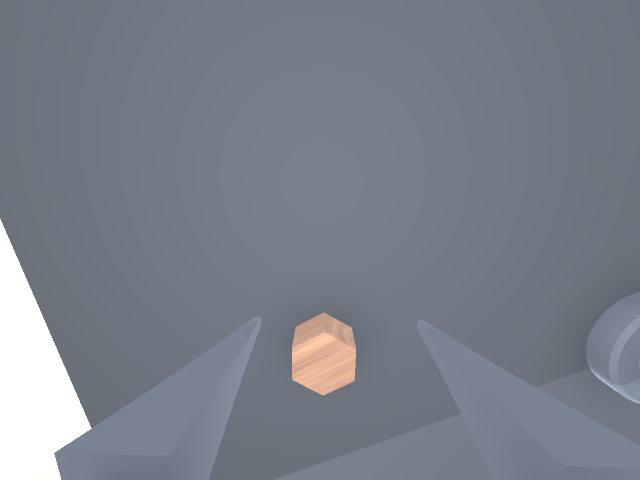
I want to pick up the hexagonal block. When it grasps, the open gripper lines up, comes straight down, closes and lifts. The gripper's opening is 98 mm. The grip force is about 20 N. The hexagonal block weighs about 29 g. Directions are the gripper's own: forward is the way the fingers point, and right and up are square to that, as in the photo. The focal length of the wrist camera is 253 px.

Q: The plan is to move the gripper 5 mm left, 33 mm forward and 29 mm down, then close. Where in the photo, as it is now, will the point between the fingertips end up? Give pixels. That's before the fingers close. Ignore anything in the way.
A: [329, 332]

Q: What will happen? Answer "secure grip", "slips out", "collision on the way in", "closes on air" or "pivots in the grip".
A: secure grip

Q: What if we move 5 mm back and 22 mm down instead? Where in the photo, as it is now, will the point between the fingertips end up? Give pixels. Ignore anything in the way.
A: [338, 358]

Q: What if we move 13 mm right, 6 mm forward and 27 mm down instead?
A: [355, 355]
